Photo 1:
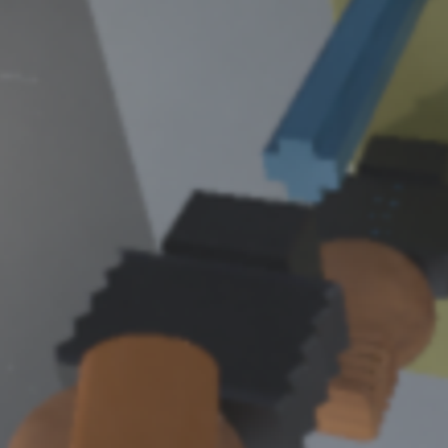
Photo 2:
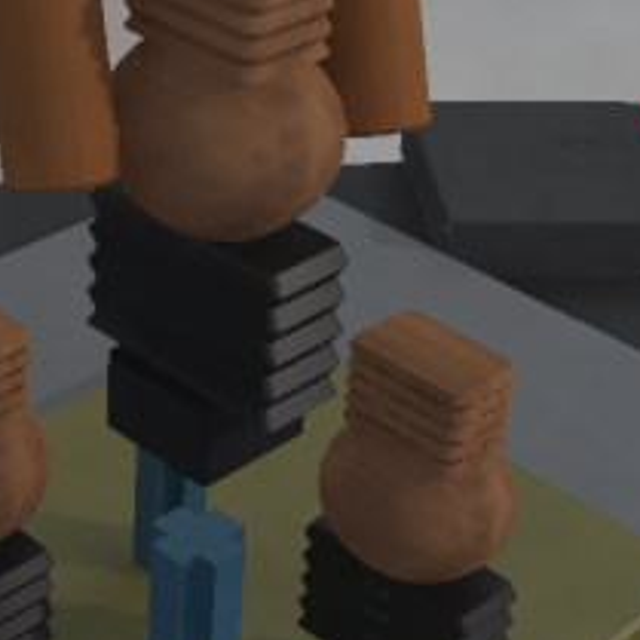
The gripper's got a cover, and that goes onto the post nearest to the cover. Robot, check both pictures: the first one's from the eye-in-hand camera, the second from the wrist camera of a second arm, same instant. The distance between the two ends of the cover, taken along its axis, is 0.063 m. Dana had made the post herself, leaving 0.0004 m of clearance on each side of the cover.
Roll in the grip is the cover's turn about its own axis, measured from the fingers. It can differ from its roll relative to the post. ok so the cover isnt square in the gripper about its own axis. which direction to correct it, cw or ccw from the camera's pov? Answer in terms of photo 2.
cw
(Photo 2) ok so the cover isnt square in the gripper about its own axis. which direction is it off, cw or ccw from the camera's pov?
ccw
